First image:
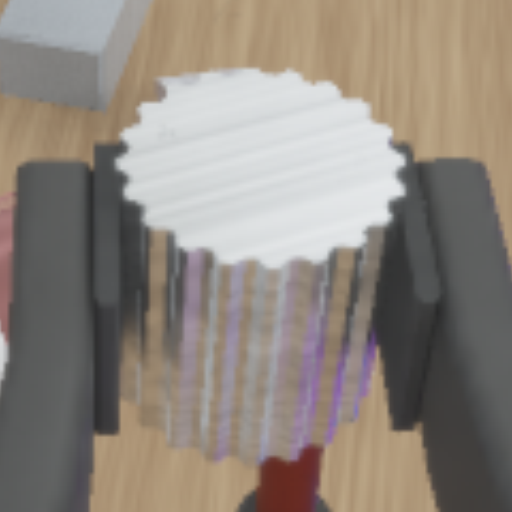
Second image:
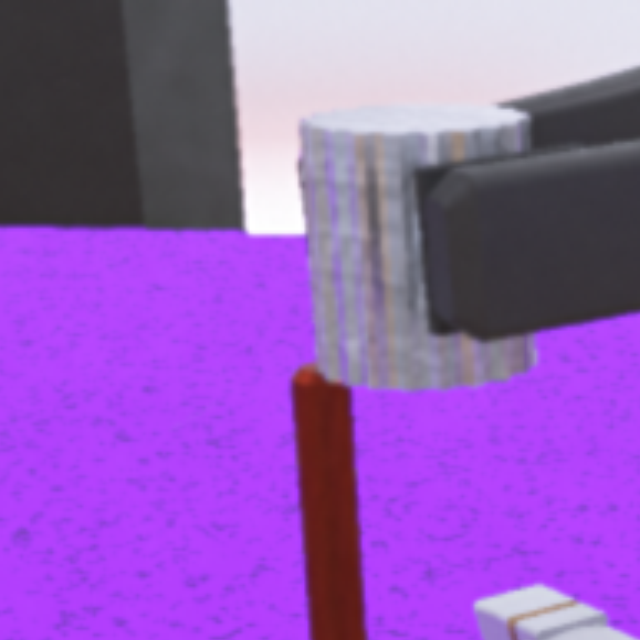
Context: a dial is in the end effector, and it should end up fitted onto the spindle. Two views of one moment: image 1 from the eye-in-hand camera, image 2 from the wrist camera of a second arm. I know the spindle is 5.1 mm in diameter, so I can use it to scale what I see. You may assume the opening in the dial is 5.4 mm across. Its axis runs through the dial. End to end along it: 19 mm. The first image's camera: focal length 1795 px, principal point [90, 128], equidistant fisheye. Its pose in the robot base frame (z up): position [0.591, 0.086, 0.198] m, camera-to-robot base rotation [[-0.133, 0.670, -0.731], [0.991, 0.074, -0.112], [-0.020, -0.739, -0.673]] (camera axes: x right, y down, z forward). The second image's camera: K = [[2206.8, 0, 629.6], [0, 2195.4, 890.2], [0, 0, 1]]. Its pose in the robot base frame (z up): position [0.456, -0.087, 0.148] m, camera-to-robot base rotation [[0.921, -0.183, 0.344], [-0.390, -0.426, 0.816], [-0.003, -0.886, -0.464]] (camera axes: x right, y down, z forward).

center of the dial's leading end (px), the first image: [242, 363]
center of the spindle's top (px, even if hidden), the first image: [308, 287]
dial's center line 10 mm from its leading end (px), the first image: [252, 264]
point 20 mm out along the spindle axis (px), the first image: [327, 76]
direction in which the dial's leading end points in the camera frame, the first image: [0.00, 0.74, 0.67]
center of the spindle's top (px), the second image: [319, 366]
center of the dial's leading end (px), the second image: [427, 364]
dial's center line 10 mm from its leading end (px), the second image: [420, 238]
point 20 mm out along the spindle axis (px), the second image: [302, 109]
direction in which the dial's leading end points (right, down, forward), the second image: [0.01, 0.89, 0.45]
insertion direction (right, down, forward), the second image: [0.00, 0.89, 0.46]
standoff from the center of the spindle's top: 0.3 mm
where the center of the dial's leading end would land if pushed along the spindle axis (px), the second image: [427, 368]
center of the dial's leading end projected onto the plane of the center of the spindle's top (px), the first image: [242, 366]
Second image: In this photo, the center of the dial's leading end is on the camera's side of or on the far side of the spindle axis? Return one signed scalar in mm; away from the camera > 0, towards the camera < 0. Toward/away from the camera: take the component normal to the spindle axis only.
-1.8
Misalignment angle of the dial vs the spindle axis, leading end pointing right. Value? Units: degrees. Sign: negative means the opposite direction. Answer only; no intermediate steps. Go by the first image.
-1
